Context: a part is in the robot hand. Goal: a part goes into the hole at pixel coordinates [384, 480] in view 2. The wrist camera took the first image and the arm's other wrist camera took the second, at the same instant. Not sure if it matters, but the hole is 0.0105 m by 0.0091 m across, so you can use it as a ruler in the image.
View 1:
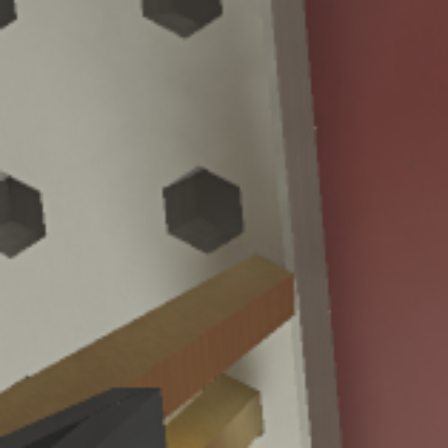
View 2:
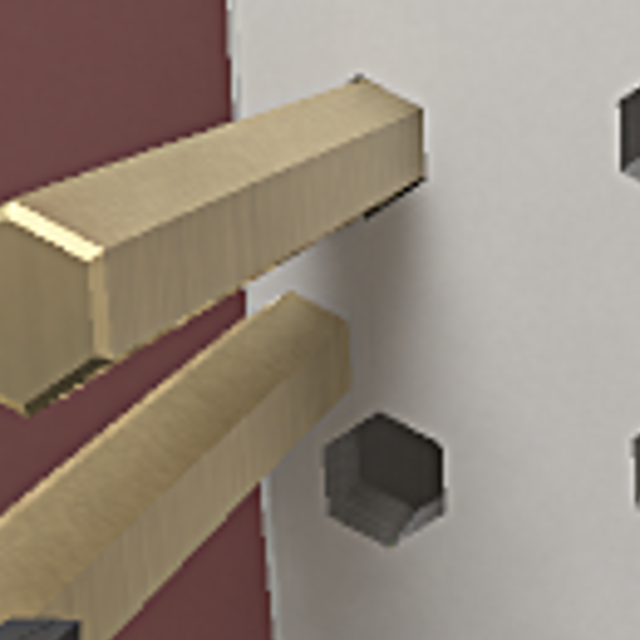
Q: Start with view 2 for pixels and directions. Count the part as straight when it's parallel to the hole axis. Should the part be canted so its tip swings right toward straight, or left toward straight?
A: Left
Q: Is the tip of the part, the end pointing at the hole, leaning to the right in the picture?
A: Yes
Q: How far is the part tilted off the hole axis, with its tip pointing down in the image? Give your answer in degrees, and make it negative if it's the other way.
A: -4
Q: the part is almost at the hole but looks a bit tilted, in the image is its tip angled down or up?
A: its tip is angled up.
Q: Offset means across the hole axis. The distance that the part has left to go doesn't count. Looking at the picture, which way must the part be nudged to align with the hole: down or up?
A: Down
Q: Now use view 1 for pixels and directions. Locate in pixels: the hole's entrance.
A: [203, 210]
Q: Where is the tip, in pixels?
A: [260, 293]
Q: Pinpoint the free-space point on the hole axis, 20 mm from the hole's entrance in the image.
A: [143, 242]
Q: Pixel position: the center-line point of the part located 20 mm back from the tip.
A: [215, 323]
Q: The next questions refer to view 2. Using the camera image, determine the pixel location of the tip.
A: [297, 352]
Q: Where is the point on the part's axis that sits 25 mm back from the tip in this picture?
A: [191, 448]
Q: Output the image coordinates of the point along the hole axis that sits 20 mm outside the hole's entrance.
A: [323, 550]
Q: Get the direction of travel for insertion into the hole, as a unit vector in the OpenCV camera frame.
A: [0.00, -0.27, 0.96]
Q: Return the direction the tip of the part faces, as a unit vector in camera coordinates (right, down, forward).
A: [0.04, -0.33, 0.94]
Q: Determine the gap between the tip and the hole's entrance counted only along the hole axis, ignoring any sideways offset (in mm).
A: 0.4 mm
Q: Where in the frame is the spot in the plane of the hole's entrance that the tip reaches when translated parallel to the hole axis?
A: [298, 351]
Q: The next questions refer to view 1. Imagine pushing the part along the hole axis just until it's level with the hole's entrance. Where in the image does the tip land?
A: [261, 292]
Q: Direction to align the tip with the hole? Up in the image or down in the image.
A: Up
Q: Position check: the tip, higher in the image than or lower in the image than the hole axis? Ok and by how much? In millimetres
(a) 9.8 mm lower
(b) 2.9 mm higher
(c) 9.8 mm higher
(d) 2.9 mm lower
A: a
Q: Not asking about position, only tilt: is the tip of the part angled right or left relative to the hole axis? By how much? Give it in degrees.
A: Left, 2°
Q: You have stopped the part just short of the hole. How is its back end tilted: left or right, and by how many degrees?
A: Right, 2°
